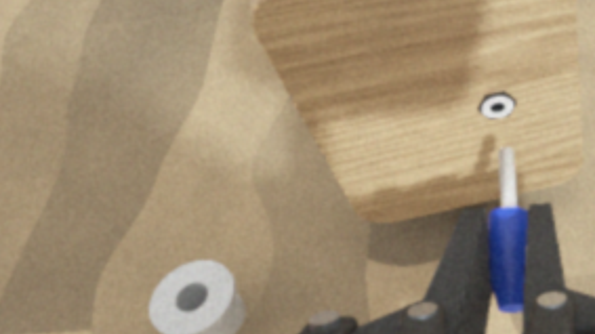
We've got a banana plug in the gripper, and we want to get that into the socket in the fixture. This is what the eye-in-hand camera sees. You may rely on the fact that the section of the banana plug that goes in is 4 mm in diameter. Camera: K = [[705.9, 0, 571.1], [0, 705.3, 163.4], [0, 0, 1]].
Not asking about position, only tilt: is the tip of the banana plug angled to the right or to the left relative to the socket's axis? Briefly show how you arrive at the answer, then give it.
Tip at [506, 149]
30 mm back along its center line: [511, 263]
If it were straight, that would be at [531, 253]
The difference has a component of 22.2 px to the left
At about 4.4 px/mm, that's 22.2 / 4.4 = 5.0 mm
Its back end leans asin(5.0 / 30) = 10° that way, so its tip points to the right
=> right

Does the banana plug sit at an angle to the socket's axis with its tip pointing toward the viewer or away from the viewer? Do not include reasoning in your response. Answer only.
toward

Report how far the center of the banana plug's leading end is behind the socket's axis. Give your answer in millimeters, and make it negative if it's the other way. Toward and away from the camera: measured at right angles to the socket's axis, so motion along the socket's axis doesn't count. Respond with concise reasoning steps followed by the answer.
Tip at [506, 149], socket at [497, 107]
Gap along the axis ≈ 15.6 mm
Pushed straight in, it lands at [495, 103]
Its miss has a component of 4.5 px toward the viewer
Scale that way ≈ 2.46 px/mm
Offset = 4.5 / 2.46 = 1.8 mm
=> -1.8

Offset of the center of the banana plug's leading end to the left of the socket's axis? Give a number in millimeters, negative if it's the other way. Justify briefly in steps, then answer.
Tip at [506, 149], socket at [497, 107]
Gap along the axis ≈ 15.6 mm
Pushed straight in, it lands at [495, 103]
Its miss has a component of 1.4 px to the left
Scale that way ≈ 3.81 px/mm
Offset = 1.4 / 3.81 = 0.4 mm
=> 0.4

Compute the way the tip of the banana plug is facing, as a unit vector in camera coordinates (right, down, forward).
[-0.08, -0.88, 0.46]
